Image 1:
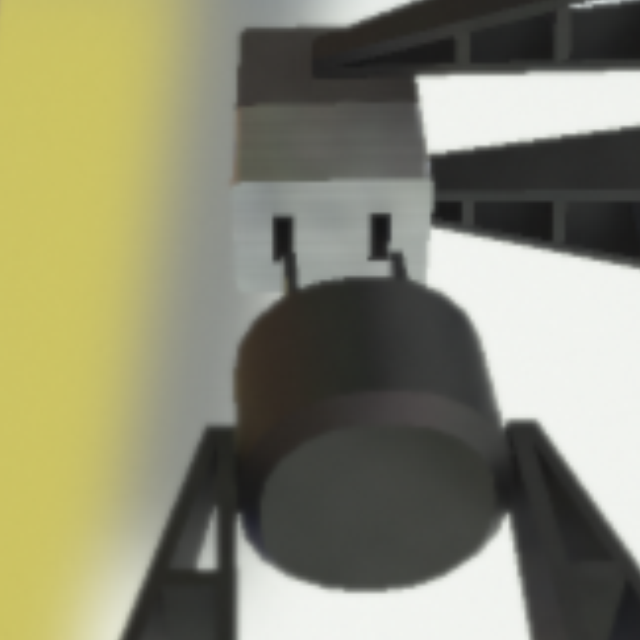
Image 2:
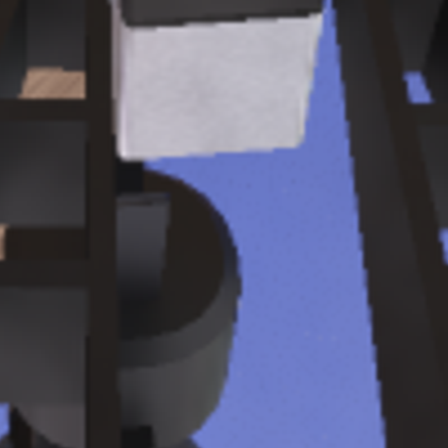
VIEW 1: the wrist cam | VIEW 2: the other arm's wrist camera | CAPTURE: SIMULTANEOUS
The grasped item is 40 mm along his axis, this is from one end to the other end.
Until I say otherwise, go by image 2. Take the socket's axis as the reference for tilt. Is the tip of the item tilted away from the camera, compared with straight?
Yes
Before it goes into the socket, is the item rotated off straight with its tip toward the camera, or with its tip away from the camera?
It's rotated with its tip away from the camera.
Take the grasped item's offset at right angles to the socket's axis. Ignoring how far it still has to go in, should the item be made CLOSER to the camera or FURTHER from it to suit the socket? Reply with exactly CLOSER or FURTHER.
FURTHER
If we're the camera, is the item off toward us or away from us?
toward us
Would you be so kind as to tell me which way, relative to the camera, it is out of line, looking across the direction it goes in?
Toward the camera
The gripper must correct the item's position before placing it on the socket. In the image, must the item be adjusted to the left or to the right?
To the right
